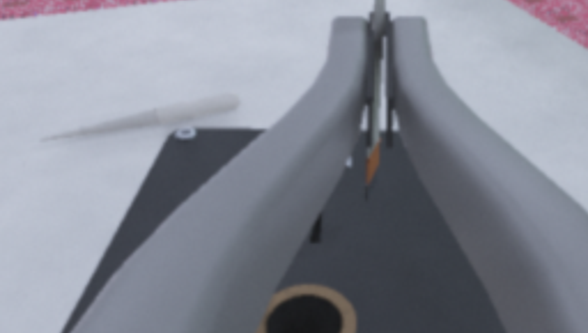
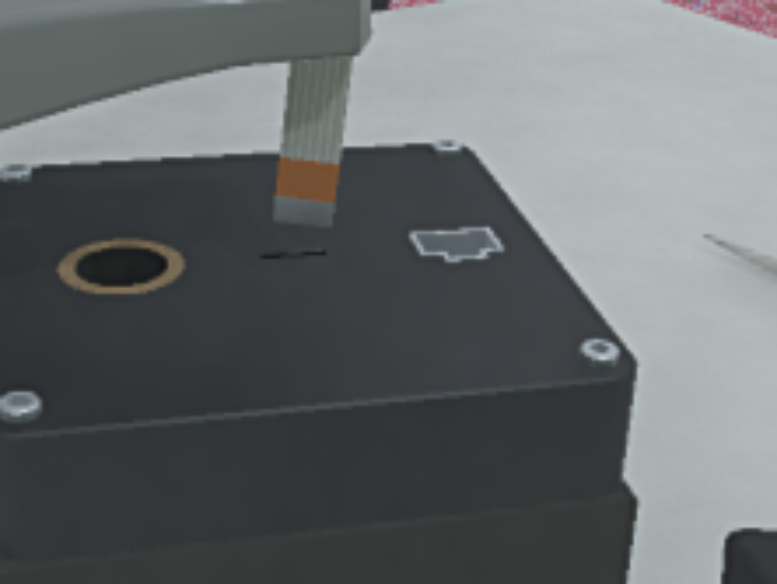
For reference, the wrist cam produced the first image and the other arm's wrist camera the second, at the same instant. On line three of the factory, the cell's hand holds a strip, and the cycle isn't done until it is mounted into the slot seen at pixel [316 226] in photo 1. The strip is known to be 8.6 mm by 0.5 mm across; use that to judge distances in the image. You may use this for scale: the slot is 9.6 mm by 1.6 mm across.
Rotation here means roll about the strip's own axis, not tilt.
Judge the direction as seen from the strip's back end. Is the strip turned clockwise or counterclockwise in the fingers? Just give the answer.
Clockwise

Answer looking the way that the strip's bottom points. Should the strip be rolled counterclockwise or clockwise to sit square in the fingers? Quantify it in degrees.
14° counterclockwise

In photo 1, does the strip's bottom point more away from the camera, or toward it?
Away

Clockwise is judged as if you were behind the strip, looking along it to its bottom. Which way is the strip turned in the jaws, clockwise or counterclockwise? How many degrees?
14° clockwise
